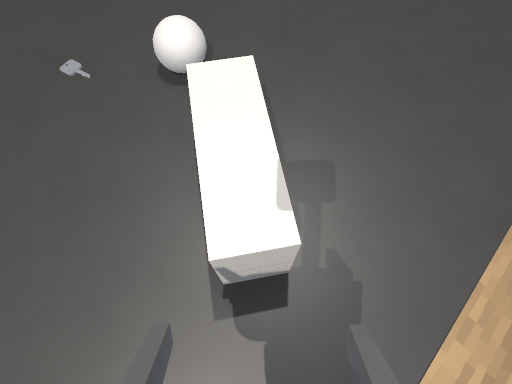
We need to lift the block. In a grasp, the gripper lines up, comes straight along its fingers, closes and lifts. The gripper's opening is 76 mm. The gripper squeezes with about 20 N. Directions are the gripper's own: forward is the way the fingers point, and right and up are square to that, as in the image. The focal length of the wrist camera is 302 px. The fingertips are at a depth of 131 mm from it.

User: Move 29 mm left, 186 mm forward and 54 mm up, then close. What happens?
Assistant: A finger hits the block on the way in.

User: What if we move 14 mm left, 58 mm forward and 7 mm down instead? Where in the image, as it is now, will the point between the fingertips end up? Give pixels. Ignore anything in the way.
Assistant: (235, 264)

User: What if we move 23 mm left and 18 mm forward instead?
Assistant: (212, 302)

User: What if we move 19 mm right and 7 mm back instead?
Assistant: (305, 347)

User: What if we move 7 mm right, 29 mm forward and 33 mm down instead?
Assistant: (270, 332)
